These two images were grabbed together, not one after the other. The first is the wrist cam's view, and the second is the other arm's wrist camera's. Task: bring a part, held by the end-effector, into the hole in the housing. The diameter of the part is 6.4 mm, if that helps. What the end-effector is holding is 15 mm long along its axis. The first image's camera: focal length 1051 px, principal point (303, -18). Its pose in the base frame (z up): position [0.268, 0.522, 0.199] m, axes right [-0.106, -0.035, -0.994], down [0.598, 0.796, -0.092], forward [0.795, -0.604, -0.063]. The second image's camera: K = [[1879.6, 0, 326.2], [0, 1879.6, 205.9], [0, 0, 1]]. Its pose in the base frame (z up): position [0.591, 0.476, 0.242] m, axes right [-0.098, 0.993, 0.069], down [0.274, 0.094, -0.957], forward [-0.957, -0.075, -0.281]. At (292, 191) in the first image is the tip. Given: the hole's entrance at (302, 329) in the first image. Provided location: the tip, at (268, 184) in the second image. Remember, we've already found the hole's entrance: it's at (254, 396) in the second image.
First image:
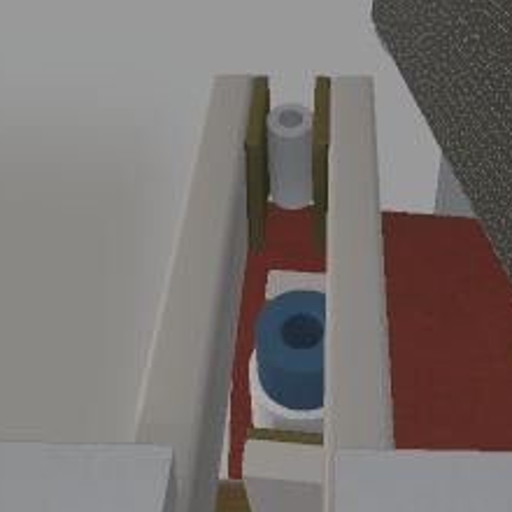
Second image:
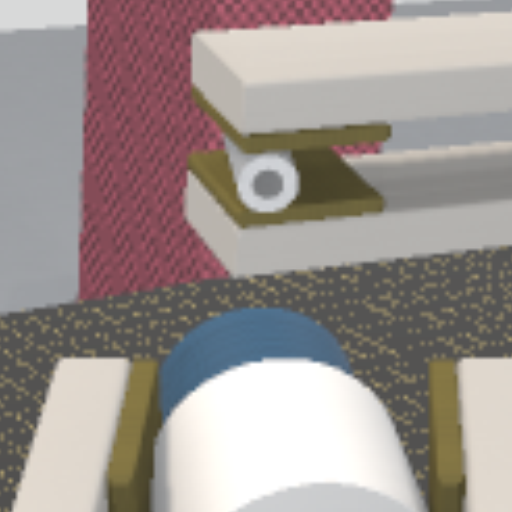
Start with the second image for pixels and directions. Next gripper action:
Move the part 7 mm left and 2 mm to the near side. Then guide it straight in.
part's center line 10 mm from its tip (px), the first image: (291, 142)
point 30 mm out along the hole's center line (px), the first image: (299, 212)
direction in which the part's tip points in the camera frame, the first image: [0.02, 0.79, 0.61]
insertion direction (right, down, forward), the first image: [0.02, 0.80, 0.60]
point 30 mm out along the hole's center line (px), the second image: (211, 241)
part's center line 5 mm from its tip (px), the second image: (262, 165)
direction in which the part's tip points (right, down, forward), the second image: [0.16, 0.41, -0.90]
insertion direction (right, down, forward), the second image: [0.17, 0.41, -0.90]
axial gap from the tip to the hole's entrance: 43 mm
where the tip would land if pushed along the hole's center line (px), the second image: (343, 389)
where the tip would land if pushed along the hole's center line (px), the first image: (299, 368)
